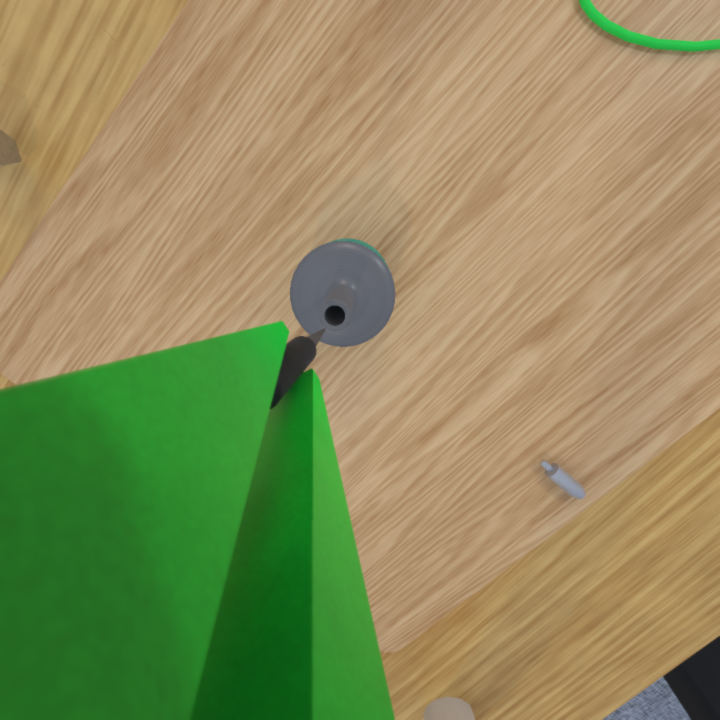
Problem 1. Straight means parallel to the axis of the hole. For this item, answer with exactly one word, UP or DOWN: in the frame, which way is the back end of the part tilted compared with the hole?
UP
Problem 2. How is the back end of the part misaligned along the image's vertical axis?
Tilted up
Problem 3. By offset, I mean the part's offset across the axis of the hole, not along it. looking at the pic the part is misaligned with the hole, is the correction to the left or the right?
to the right
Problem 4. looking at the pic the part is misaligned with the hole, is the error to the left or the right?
to the left
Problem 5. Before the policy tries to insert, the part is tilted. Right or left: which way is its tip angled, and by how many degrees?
Right, 2.3 degrees
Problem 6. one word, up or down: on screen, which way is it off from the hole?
down
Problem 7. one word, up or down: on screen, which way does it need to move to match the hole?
up
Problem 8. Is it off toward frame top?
No
